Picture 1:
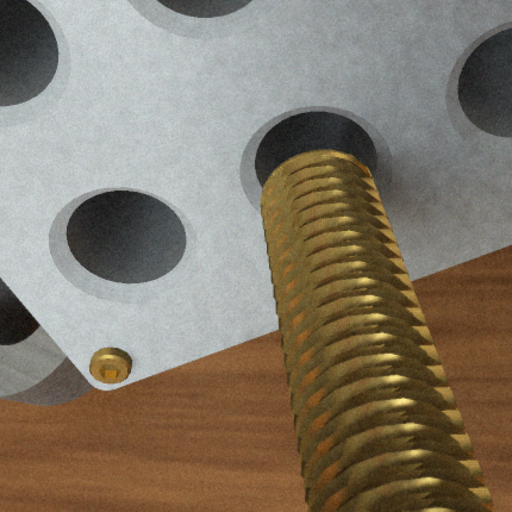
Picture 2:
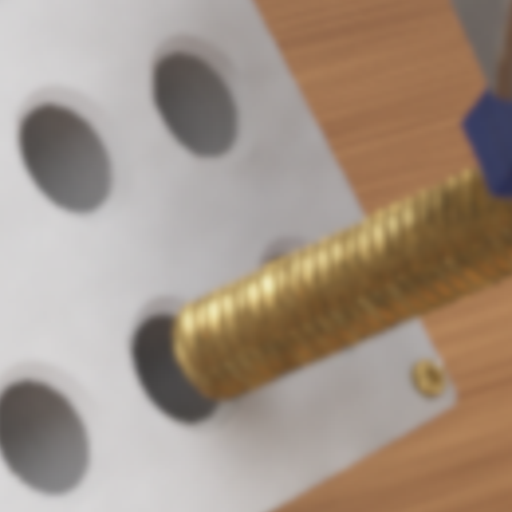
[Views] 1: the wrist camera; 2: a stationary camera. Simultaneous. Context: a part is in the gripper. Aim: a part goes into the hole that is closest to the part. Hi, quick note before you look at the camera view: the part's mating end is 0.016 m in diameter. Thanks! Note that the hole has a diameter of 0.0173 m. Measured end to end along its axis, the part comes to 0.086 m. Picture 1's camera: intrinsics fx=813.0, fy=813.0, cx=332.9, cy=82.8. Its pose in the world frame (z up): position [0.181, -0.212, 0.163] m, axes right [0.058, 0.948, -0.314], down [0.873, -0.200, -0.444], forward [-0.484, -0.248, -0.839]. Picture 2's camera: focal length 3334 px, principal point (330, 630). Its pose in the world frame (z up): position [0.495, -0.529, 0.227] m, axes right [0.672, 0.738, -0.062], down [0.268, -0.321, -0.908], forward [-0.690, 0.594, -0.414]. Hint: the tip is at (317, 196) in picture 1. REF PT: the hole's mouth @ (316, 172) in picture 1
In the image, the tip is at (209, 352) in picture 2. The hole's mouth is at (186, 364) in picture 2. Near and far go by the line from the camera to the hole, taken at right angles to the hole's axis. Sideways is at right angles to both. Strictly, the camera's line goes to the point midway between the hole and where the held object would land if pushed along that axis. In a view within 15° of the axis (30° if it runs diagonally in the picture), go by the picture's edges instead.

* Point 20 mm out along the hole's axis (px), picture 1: (323, 269)
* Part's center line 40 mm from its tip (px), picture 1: (385, 458)
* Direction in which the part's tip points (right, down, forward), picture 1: [-0.17, -0.48, 0.86]
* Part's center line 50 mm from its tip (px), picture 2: (477, 229)
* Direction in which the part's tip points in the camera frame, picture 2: [-0.75, 0.28, 0.60]
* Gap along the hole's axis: 5.3 mm
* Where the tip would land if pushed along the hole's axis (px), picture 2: (185, 365)
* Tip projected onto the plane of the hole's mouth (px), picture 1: (316, 173)

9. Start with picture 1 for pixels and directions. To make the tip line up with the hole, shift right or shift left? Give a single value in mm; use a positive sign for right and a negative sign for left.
0.1

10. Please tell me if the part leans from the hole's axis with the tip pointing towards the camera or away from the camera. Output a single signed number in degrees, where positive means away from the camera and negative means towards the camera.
-1

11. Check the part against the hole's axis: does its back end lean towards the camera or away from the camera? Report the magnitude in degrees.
Away, 1°

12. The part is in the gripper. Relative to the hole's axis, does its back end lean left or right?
Right

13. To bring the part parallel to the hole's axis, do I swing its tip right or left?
Right

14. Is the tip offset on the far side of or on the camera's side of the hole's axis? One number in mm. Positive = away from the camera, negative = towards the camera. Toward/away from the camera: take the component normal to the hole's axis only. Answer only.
0.2

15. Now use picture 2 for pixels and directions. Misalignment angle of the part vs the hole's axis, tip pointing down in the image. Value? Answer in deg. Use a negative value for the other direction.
-3
